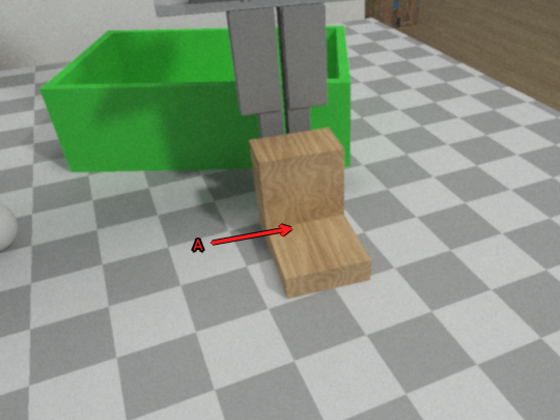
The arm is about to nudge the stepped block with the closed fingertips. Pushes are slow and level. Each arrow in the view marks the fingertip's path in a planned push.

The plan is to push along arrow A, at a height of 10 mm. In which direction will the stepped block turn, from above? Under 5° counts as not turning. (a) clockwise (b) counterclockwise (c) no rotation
c
